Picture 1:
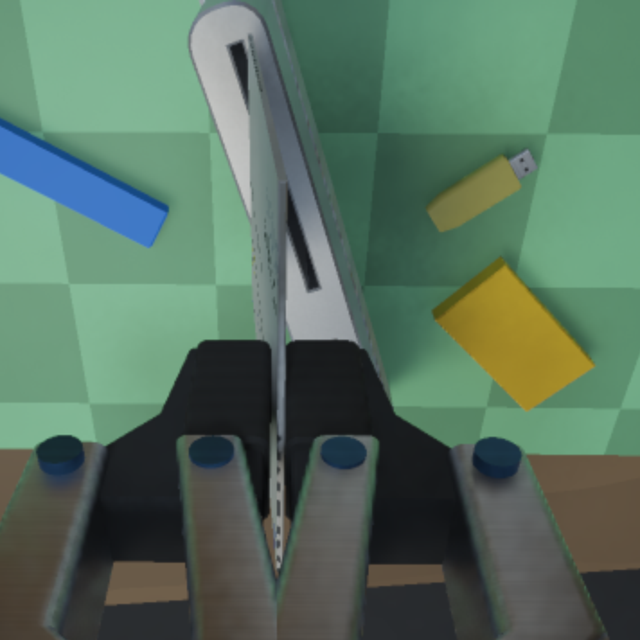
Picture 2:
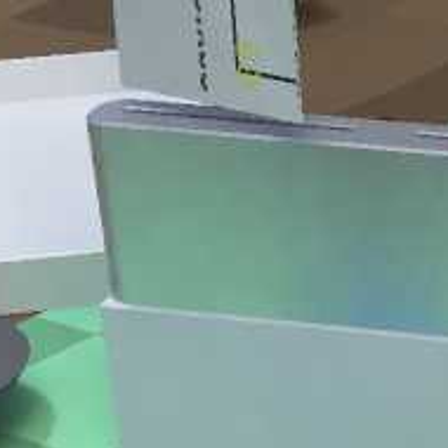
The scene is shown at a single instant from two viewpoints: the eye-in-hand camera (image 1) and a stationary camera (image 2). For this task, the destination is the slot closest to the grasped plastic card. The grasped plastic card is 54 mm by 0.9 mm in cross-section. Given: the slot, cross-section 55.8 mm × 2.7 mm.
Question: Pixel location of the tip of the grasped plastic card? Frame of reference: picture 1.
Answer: (252, 176)
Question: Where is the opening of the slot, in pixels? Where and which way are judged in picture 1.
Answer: (278, 179)
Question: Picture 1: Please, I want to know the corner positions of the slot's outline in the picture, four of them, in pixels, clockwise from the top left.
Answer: (229, 46), (241, 42), (319, 288), (308, 291)
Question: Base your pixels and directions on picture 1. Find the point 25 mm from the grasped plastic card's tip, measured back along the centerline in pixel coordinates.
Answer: (257, 219)
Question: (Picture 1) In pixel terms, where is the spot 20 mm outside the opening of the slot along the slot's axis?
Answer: (278, 214)
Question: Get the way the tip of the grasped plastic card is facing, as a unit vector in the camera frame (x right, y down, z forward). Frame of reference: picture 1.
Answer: [-0.05, -0.58, 0.81]
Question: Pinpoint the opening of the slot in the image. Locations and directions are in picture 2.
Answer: (237, 118)
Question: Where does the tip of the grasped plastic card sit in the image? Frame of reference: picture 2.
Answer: (210, 104)
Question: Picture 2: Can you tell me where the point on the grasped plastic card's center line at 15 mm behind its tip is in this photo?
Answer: (204, 37)
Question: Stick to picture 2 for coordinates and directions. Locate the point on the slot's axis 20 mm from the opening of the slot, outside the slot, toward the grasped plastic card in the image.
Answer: (227, 31)
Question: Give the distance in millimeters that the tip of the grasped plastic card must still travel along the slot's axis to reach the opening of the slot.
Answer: 4.6 mm
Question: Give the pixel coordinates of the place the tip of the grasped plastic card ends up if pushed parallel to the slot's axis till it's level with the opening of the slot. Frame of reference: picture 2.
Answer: (212, 124)
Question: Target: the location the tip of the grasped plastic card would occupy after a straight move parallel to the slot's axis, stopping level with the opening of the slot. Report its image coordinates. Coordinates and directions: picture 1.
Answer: (252, 168)
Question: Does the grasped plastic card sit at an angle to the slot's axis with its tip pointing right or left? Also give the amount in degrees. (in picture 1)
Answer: 4° left
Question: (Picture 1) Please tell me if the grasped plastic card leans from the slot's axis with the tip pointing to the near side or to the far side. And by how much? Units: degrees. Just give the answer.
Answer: 1° to the far side
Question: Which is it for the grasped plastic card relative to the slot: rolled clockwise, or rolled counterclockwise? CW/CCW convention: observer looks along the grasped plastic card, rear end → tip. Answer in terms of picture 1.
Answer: Clockwise
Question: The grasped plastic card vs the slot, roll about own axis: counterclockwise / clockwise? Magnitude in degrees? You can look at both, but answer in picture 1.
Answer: 18° clockwise
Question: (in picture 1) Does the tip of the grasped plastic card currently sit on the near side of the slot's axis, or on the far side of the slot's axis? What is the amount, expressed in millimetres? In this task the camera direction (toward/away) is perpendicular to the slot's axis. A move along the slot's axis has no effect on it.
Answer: 1.9 mm to the near side
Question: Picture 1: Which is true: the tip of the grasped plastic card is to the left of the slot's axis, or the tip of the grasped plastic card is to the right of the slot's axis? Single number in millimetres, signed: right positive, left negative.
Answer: -5.7
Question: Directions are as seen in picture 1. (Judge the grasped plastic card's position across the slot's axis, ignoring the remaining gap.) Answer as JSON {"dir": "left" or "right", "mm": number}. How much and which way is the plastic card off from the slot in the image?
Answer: {"dir": "left", "mm": 5.7}
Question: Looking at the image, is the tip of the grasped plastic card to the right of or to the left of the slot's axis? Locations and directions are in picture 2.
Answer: Left
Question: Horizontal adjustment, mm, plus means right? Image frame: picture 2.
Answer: 5.5 mm
